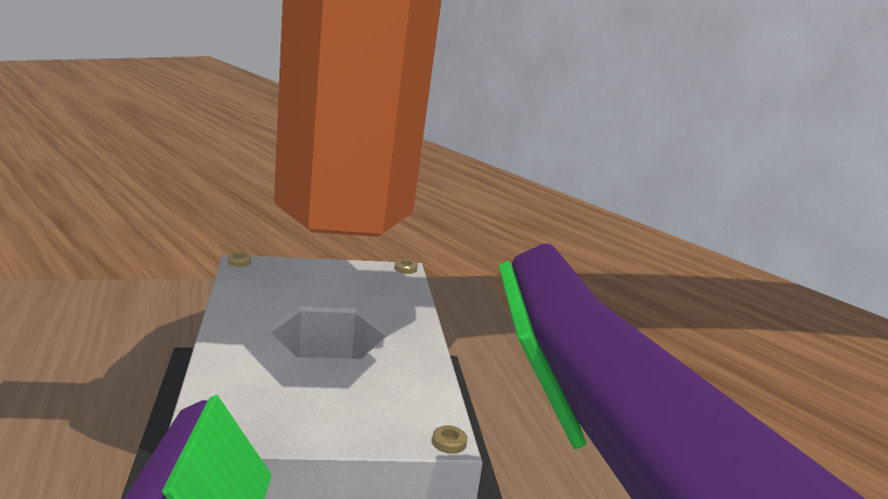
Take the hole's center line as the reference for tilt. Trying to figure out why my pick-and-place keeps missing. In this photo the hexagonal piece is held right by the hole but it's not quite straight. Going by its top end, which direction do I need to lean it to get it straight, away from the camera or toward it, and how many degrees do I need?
Away from the camera, 3°
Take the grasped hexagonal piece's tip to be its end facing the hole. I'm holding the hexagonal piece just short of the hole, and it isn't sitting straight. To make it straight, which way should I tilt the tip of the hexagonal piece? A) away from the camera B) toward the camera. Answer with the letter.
B
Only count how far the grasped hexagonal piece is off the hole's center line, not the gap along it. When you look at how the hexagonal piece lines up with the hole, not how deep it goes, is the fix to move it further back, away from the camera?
Yes
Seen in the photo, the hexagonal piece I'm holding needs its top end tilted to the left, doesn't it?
Yes
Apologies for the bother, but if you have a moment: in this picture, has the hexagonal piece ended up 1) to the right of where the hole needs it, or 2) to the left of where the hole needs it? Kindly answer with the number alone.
1
